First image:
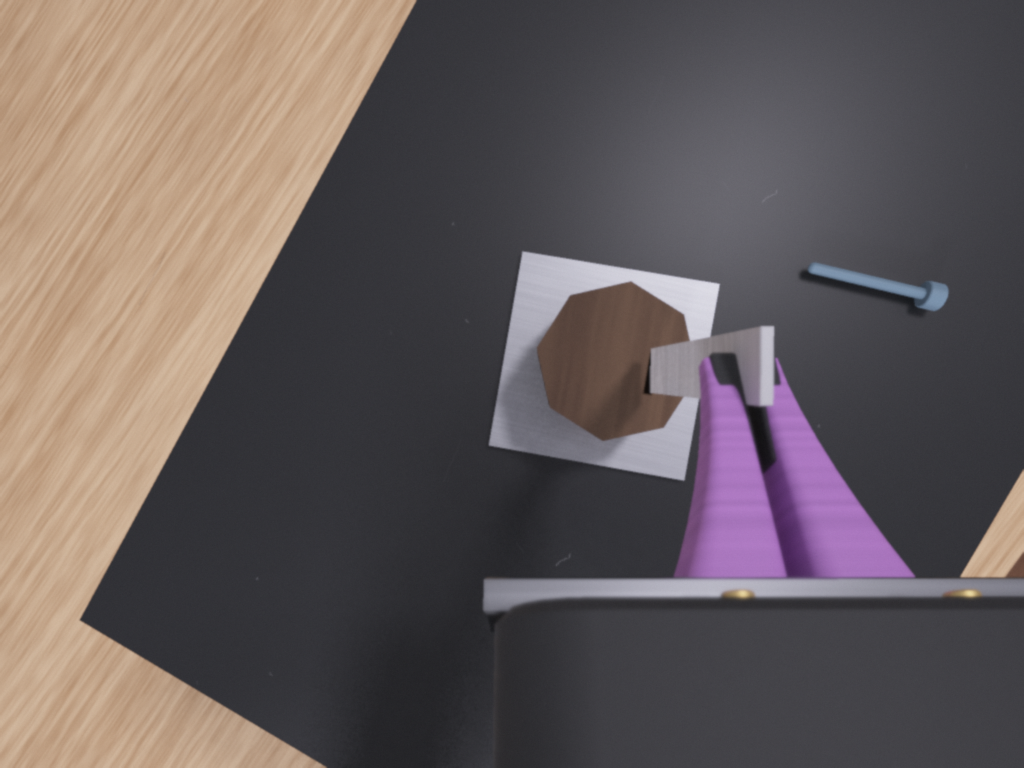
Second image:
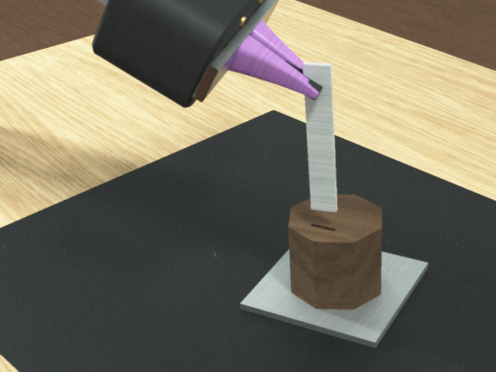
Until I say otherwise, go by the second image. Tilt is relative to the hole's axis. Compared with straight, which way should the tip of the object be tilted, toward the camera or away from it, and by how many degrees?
Toward the camera, 2.1°
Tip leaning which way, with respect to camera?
Away from the camera.
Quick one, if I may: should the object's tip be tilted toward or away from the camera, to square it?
Toward
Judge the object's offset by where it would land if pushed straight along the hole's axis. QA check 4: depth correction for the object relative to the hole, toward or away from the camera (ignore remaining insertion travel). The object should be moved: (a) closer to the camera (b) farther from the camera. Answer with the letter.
a
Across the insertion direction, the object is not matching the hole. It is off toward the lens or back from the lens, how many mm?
Back from the lens, 1 mm.
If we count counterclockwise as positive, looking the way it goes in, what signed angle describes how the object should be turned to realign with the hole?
-10.0°
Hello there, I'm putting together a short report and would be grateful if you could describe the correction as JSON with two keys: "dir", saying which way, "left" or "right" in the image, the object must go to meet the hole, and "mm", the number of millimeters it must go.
{"dir": "left", "mm": 1}
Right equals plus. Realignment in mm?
-1 mm
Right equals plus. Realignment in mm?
-1 mm
